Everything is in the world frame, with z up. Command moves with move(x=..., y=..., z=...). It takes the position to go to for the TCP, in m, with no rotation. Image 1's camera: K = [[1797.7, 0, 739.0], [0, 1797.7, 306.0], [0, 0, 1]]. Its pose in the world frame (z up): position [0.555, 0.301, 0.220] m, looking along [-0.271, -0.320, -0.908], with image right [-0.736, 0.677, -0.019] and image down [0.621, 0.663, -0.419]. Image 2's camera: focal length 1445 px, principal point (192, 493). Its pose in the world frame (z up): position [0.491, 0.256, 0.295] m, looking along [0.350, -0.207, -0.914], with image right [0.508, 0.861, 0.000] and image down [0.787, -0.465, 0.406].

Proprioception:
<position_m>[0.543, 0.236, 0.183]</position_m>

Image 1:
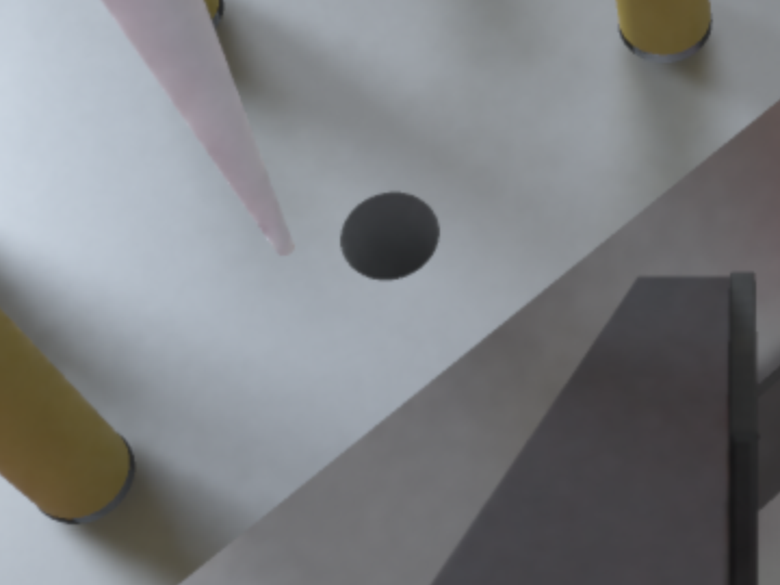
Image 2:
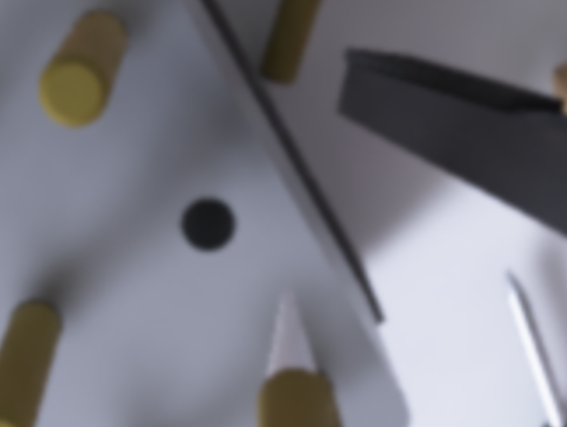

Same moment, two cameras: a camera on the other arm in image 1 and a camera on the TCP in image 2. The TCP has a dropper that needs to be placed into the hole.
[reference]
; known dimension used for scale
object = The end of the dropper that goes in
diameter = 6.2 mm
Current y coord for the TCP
0.236 m
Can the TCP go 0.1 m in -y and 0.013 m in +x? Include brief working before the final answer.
Now at [0.543, 0.236, 0.183]
Move by [0.013, -0.100, 0.000]
x: 0.543 + 0.013 = 0.556
y: 0.236 - 0.100 = 0.136
z: 0.183 + 0.000 = 0.183
So: move(x=0.556, y=0.136, z=0.183)
